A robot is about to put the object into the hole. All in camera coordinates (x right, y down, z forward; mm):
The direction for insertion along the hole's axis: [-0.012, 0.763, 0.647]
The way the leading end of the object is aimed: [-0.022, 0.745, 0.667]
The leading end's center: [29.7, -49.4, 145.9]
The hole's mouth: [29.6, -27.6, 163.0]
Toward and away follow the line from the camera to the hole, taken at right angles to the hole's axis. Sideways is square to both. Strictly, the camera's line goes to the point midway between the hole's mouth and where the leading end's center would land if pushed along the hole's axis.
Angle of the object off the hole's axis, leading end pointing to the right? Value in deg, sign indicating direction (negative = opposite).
-1
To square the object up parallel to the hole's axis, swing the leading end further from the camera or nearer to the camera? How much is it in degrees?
nearer, 1 degree
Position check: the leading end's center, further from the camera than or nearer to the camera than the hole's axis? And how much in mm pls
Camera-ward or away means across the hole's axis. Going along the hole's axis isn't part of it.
further, 0.9 mm
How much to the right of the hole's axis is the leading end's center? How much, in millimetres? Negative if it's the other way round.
-0.4
